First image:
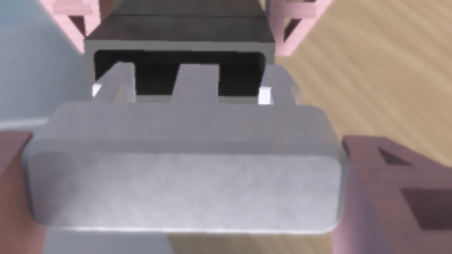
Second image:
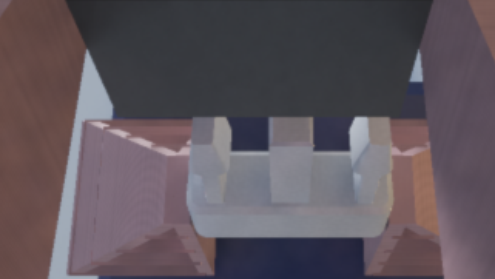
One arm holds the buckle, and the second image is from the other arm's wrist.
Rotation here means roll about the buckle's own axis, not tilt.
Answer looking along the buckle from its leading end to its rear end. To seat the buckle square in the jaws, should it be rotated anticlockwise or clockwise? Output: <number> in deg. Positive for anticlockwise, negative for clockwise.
0.0

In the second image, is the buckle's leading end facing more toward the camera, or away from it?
Toward
